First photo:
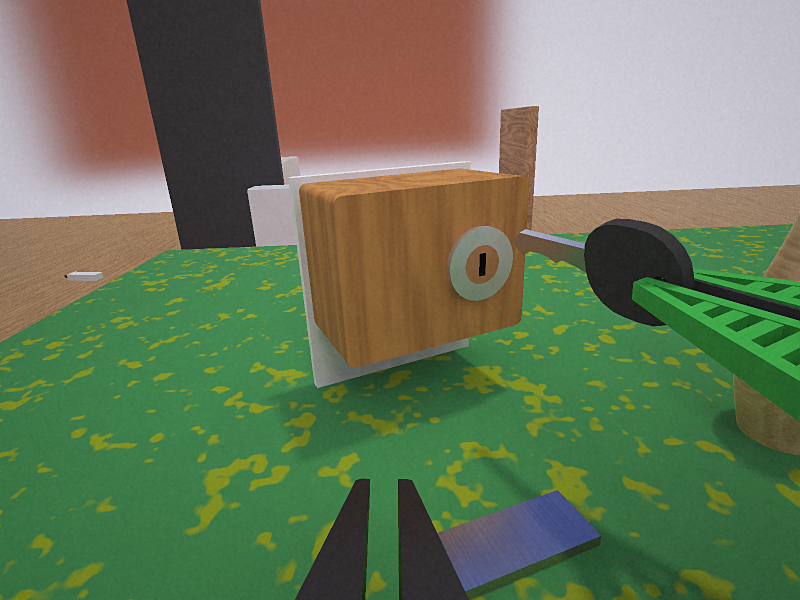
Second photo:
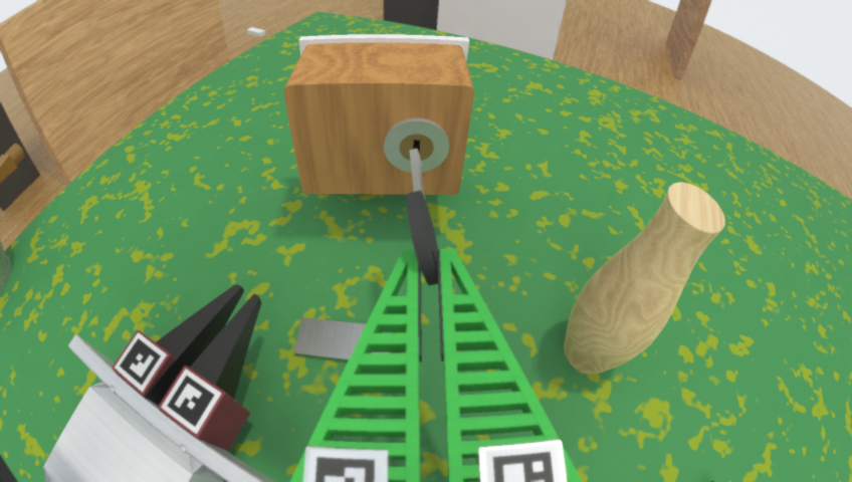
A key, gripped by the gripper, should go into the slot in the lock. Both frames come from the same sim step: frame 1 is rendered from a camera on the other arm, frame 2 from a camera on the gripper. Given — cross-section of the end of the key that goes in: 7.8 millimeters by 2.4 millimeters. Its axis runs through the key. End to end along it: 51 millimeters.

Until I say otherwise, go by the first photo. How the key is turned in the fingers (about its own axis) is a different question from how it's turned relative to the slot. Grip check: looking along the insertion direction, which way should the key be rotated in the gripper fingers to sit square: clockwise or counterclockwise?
Clockwise

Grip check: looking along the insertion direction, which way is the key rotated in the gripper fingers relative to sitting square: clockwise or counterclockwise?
Counterclockwise

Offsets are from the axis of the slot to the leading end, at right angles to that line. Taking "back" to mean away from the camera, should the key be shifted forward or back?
back

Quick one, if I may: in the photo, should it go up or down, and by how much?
Down, 10.7 mm

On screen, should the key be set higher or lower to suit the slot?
lower

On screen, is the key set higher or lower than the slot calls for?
higher

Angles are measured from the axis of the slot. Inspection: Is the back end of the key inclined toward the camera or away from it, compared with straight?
The back end is inclined 3° away from the camera.

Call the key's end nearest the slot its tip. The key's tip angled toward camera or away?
toward

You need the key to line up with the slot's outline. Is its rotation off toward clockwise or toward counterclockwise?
It's off toward counterclockwise.

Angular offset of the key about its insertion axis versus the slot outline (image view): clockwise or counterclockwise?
counterclockwise
